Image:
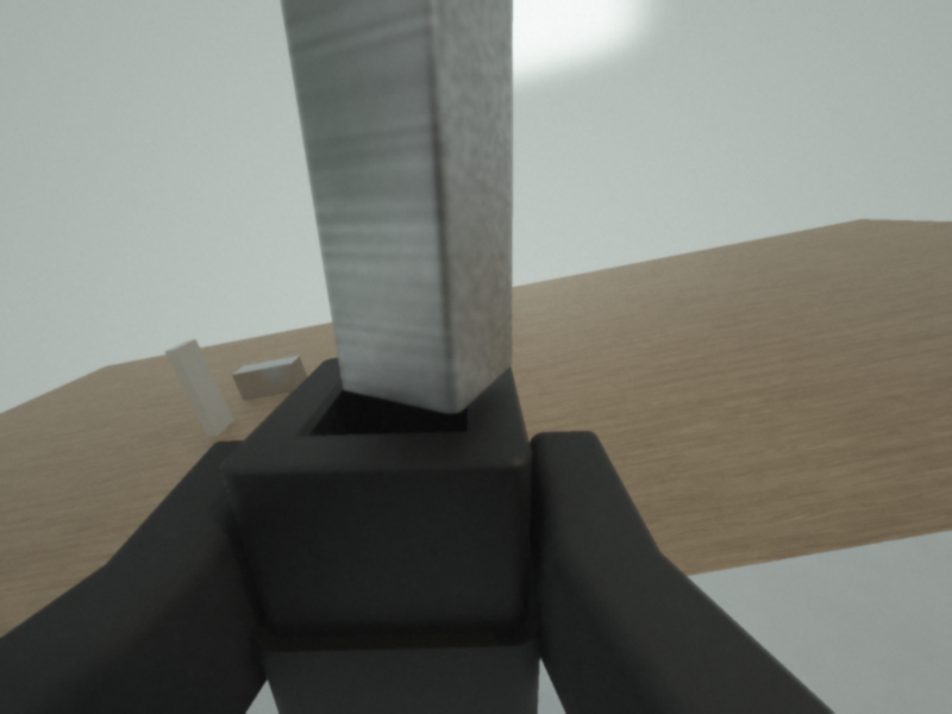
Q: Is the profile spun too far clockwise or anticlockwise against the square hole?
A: clockwise
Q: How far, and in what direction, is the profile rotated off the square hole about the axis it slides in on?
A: 27 degrees clockwise
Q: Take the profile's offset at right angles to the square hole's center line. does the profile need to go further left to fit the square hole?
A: yes
